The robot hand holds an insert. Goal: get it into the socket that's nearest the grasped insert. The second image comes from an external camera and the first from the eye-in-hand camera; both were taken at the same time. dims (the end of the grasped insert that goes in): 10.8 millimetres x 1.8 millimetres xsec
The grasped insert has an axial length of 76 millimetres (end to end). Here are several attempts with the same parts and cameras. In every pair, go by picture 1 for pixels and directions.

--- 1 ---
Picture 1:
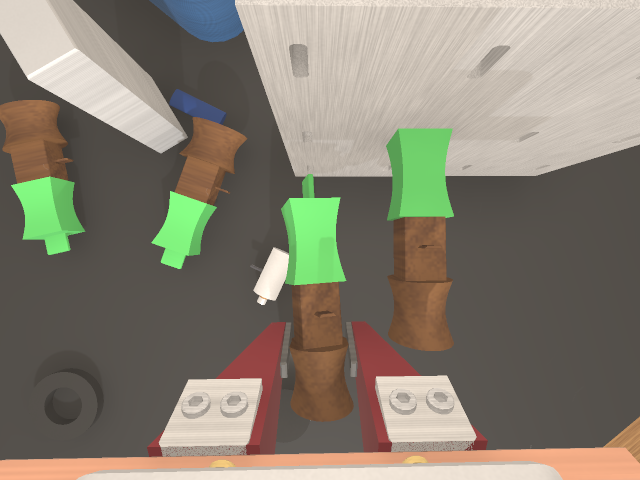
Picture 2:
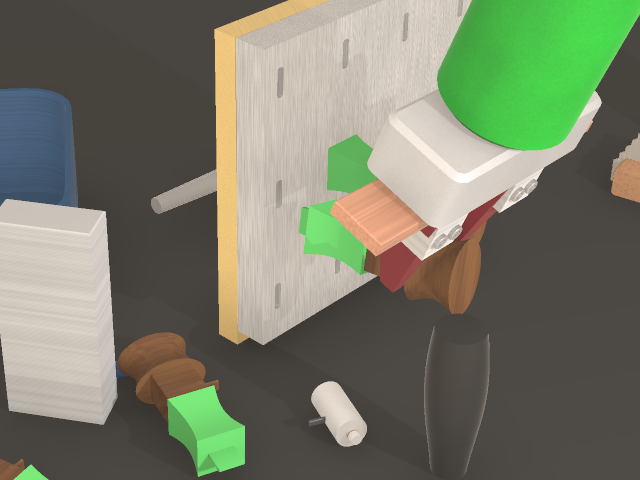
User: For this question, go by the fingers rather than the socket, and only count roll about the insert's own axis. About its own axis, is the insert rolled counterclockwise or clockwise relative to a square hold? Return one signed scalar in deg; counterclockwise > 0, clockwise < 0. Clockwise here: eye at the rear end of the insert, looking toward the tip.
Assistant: -13.9

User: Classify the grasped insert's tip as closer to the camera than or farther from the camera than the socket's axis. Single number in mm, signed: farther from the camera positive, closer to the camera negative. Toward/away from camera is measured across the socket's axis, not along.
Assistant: 6.3

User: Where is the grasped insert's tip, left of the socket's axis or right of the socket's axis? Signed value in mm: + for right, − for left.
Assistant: -0.1

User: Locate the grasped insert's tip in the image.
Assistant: (307, 178)

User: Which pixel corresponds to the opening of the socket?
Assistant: (307, 137)

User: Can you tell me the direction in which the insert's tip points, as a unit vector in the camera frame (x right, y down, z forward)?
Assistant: [-0.07, -0.99, 0.10]

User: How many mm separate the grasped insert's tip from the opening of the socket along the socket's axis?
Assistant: 12.4 mm

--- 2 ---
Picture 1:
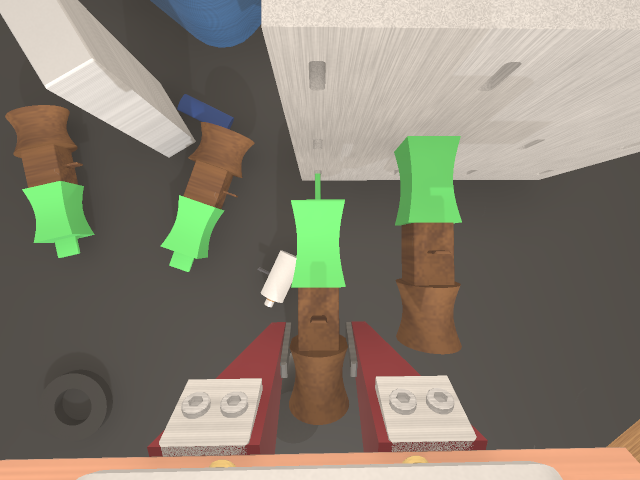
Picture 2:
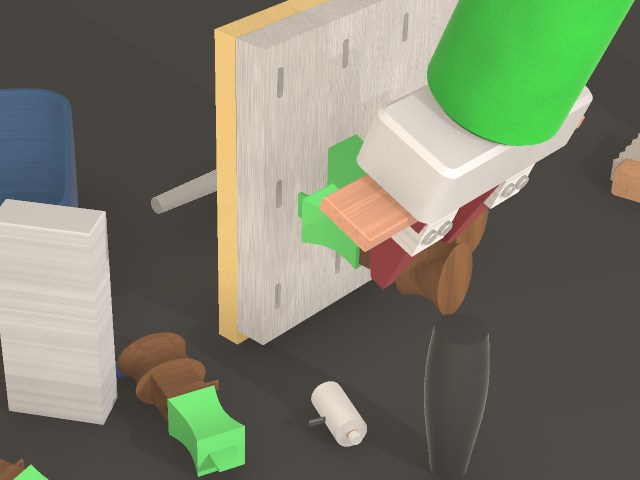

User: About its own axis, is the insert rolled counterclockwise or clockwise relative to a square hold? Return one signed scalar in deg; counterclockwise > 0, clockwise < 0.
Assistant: 0.0

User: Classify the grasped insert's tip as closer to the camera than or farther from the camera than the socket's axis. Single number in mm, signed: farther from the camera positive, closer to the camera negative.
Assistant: 0.0

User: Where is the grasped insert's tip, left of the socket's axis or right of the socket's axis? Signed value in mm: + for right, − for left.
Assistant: 0.0

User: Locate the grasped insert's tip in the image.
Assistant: (317, 176)

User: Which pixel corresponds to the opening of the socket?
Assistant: (317, 144)

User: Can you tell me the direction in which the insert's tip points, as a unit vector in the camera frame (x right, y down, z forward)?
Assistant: [-0.01, -1.00, 0.02]

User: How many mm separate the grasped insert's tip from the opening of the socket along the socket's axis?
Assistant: 10.9 mm

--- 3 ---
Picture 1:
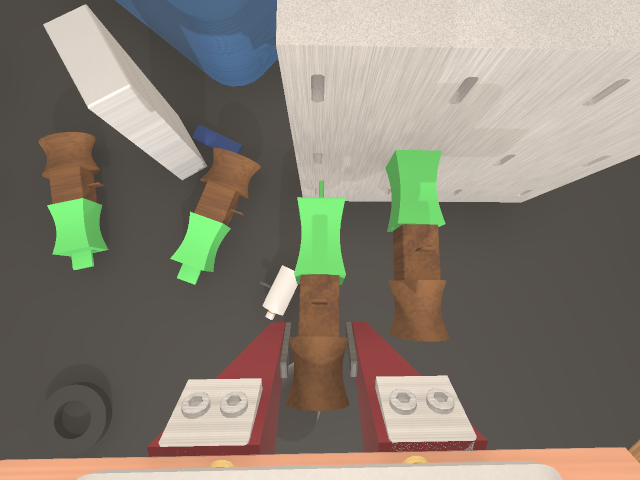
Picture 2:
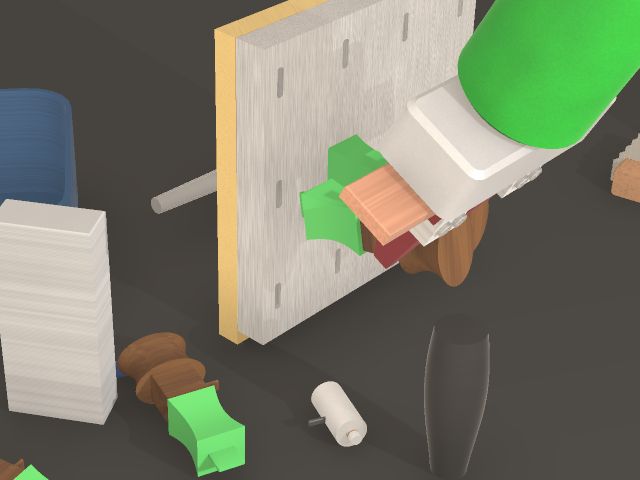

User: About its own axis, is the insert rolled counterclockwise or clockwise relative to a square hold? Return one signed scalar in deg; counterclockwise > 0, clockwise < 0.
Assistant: -0.2

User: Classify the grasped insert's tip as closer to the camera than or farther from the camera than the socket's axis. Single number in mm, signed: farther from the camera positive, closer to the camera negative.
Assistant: 0.6

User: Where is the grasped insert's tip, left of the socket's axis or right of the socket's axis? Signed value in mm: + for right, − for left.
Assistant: 1.4

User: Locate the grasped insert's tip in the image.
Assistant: (321, 186)

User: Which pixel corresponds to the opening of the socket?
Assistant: (317, 158)

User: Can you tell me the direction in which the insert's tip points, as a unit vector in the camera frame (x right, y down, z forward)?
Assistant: [0.01, -0.95, 0.32]

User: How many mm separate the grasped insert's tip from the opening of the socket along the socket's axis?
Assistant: 11.0 mm

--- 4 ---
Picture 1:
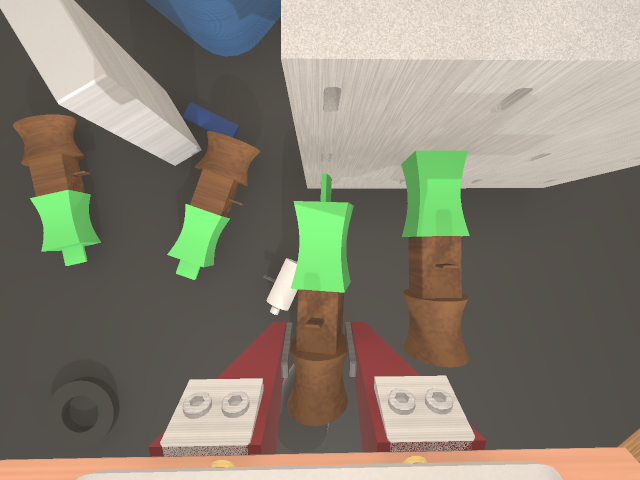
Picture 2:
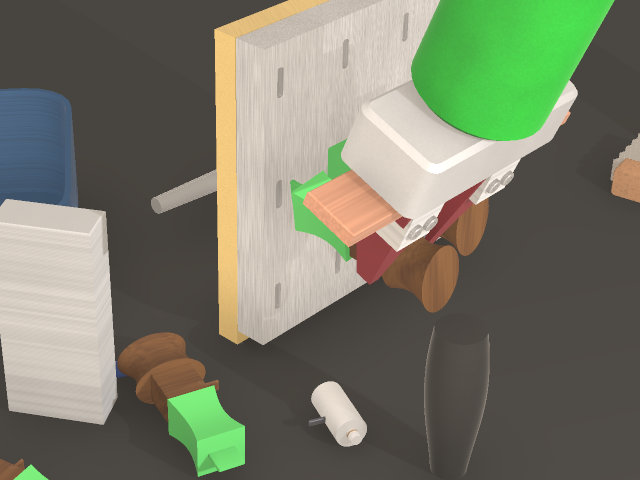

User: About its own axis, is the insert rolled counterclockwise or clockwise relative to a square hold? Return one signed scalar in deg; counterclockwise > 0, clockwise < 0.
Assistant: 10.9

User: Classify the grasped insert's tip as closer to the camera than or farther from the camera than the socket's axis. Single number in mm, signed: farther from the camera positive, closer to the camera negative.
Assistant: -4.4

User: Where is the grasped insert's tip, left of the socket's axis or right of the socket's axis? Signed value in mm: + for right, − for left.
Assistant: 0.2

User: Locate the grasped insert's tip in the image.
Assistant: (326, 175)

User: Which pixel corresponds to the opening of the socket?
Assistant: (326, 157)

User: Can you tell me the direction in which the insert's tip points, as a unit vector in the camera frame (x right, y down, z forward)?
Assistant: [0.04, -1.00, -0.04]

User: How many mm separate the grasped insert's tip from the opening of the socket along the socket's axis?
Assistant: 7.0 mm

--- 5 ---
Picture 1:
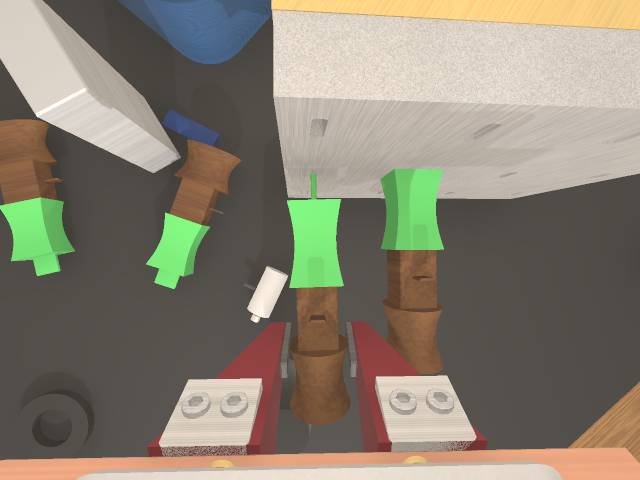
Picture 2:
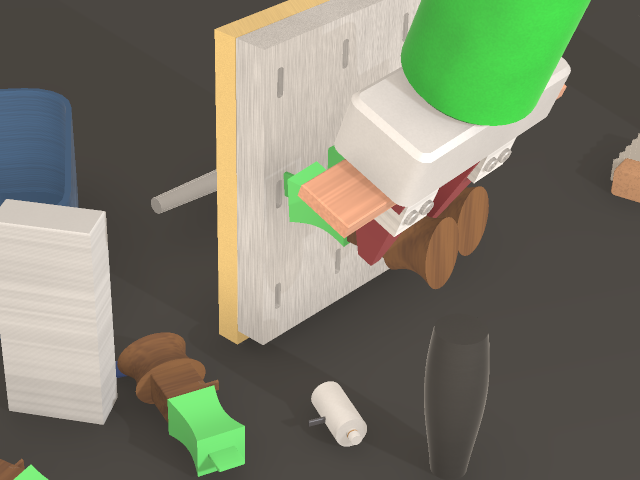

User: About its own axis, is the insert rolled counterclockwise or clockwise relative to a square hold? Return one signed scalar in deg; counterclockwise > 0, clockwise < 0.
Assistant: 0.0

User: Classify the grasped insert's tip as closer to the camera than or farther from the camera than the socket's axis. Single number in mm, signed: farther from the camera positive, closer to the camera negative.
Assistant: -4.9

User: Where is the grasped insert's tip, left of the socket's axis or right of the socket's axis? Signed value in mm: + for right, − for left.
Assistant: 1.6

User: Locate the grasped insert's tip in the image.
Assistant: (313, 176)

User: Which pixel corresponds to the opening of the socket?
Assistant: (308, 173)

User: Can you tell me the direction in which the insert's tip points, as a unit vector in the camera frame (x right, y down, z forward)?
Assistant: [-0.03, -1.00, 0.03]

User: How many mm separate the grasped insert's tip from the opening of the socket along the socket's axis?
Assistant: 2.1 mm
